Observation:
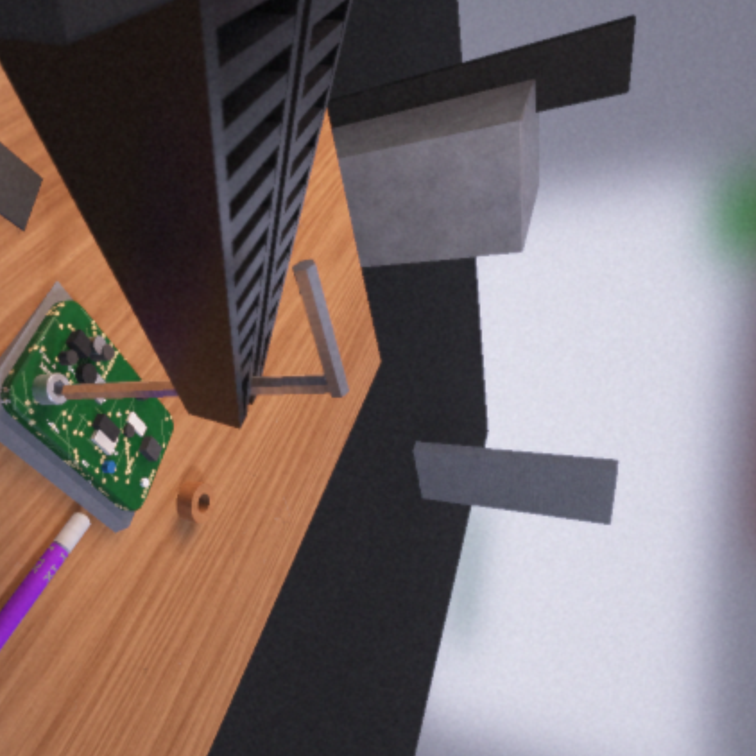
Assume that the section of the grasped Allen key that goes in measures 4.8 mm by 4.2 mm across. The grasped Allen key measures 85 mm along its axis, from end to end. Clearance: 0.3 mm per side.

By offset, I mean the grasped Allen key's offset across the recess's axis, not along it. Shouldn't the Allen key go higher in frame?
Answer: Yes
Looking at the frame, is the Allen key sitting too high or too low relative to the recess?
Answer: Too low
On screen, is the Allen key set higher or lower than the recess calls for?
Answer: lower
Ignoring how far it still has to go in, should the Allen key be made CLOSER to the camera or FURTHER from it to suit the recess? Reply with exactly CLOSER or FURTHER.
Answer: FURTHER
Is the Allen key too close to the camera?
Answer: Yes.
